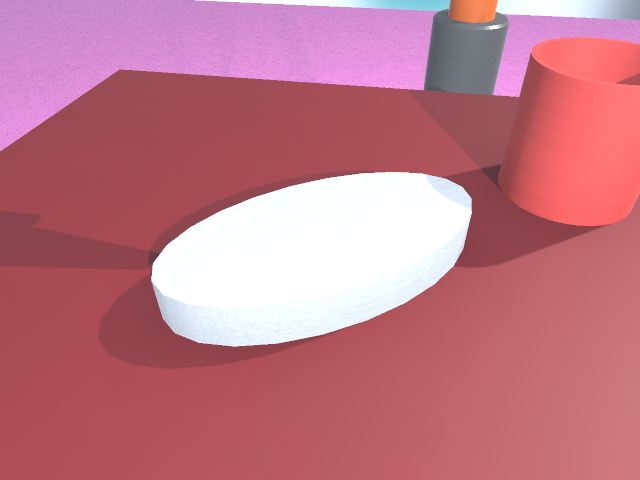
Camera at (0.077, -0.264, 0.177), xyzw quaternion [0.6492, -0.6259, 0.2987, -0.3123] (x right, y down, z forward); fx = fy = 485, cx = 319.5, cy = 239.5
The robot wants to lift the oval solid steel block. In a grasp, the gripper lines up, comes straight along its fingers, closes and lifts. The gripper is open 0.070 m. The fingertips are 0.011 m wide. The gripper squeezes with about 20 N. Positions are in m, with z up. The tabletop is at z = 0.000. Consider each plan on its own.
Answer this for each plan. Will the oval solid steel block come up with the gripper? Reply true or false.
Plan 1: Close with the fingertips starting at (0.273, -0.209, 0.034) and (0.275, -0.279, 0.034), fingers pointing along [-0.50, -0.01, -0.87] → false
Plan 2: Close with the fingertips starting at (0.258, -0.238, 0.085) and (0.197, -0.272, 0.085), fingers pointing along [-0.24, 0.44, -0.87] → false
